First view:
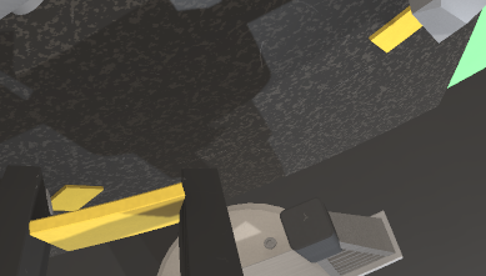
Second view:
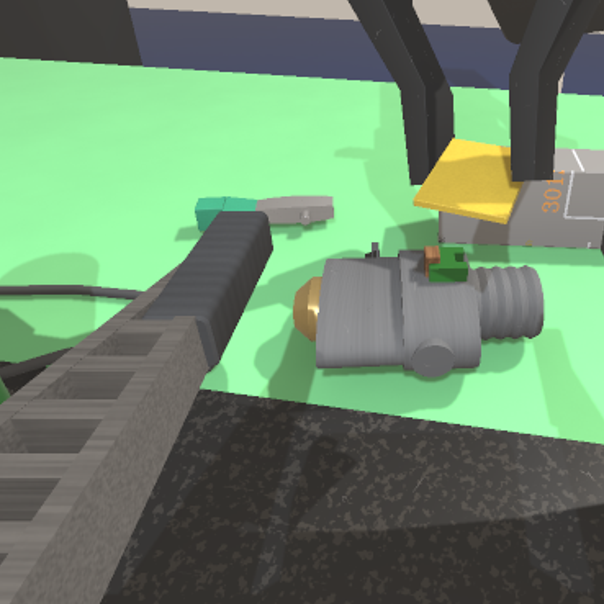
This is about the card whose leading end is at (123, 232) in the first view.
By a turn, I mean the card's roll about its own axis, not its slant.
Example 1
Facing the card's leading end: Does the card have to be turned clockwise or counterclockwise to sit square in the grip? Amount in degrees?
Counterclockwise, 15.6 degrees
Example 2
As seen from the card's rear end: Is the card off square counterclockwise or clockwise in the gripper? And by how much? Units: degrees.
Counterclockwise, 15.6 degrees
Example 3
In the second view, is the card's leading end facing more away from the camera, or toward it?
Toward
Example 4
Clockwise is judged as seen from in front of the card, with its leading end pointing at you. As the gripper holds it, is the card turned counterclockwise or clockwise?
Clockwise
